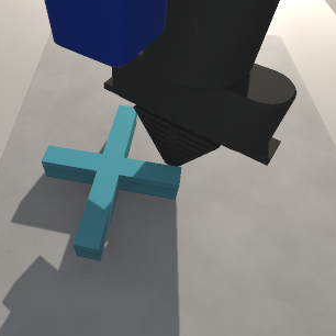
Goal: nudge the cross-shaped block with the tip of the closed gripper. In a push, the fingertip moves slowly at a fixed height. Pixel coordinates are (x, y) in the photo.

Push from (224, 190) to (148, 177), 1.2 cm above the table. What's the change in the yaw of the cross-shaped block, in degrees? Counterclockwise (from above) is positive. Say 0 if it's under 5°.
0
